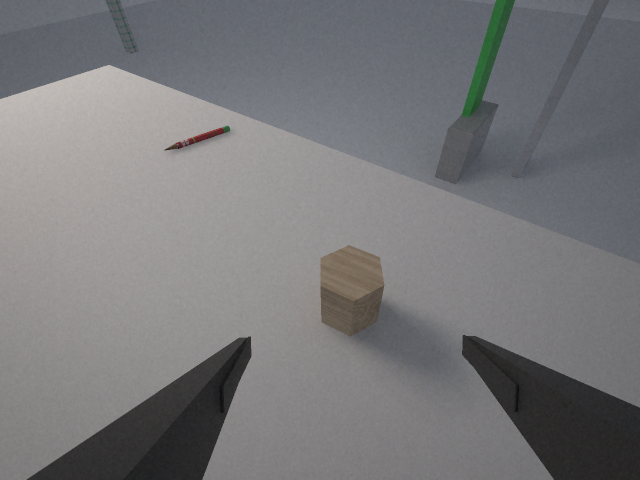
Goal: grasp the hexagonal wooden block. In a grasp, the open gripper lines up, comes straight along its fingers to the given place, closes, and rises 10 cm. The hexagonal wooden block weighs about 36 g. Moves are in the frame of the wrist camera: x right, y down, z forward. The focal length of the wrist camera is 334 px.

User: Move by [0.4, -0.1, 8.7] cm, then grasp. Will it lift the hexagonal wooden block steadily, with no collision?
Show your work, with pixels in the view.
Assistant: Open fingertips: [283, 304] and [413, 303]
Their height above the table: 1.8 cm
Way in: clear.
The fingers overlap it by 2.3 cm from their tips.
Width at the pads: 3.9 cm
Once gripped, the pads press on it head-on.
Weight: about 36 g
Center of mass: [349, 290]
The pads can hold that.
Answer: Yes

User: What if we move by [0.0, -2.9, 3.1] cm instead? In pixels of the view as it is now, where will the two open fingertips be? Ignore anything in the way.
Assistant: [263, 271] and [436, 269]

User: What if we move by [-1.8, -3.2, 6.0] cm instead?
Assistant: [241, 261] and [388, 259]
